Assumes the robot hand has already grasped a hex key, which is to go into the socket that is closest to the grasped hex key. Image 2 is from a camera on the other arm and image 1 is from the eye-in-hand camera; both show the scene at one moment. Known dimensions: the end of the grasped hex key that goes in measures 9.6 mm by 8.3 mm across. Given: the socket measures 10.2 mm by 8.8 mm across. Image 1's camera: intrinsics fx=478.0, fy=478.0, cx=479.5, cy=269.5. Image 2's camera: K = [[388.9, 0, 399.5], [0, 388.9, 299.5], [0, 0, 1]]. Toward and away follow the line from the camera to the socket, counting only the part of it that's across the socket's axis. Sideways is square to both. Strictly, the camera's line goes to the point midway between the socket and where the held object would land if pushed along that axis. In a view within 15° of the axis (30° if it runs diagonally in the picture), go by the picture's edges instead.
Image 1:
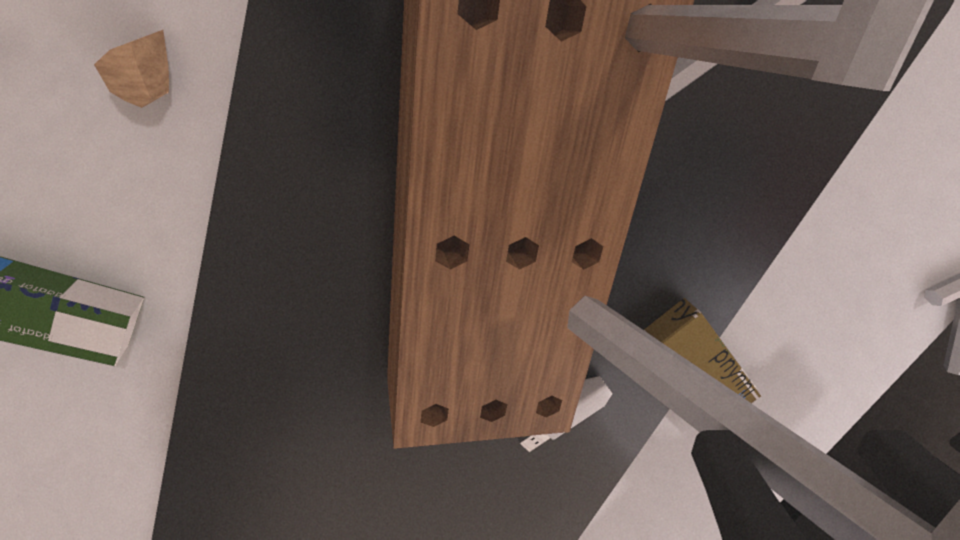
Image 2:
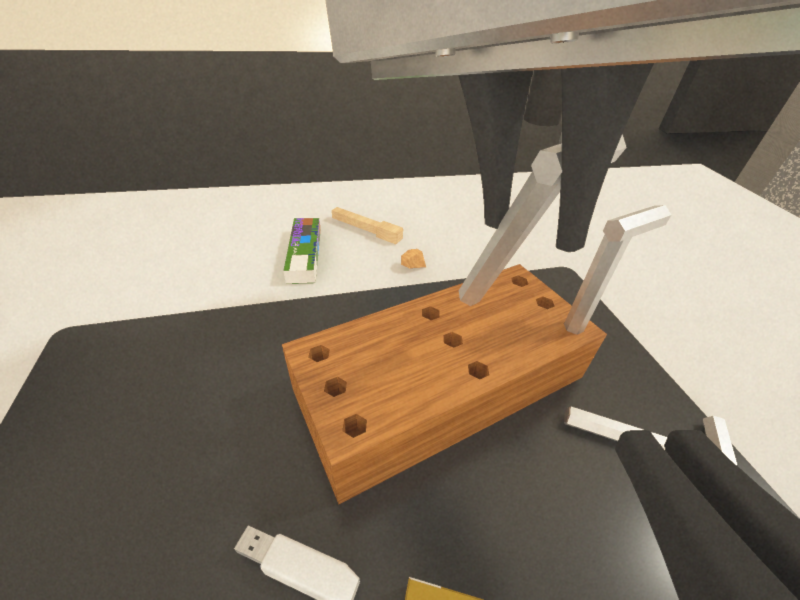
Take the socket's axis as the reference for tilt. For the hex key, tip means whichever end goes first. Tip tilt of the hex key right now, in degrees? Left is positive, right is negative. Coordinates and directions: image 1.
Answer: +15°

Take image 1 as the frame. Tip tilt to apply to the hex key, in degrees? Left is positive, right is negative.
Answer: -15°

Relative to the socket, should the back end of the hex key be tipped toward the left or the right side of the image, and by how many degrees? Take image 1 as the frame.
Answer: Toward the left side, 15 degrees

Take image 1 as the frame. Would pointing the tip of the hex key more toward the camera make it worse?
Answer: Yes

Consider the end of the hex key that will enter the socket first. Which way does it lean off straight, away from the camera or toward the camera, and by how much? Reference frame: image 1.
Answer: Toward the camera, 12°

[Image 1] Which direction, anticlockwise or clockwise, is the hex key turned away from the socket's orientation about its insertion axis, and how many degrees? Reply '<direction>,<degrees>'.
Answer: anticlockwise,7

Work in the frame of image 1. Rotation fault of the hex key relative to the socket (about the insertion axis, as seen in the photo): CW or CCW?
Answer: CCW

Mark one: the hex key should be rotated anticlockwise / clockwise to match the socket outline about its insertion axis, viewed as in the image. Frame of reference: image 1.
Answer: clockwise

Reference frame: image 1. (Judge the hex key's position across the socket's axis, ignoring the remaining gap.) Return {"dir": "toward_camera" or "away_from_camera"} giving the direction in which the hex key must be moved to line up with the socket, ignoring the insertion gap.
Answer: {"dir": "toward_camera"}

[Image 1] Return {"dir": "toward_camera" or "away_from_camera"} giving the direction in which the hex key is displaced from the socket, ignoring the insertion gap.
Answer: {"dir": "away_from_camera"}

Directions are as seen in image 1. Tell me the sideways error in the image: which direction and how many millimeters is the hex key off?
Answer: Right, 3.3 mm

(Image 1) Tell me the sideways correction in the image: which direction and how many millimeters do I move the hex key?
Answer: Left, 3.3 mm

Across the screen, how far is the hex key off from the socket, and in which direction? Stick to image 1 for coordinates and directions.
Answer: 3.3 mm to the right
